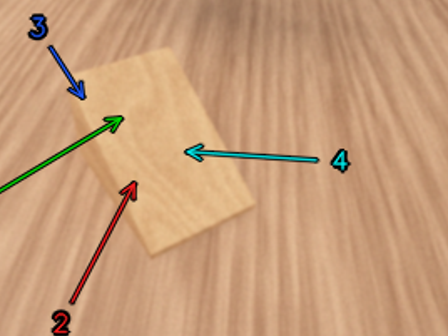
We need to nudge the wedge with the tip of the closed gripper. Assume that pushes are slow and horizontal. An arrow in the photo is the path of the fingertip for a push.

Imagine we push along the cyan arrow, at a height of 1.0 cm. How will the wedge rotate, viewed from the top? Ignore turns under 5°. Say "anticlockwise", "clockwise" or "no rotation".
clockwise
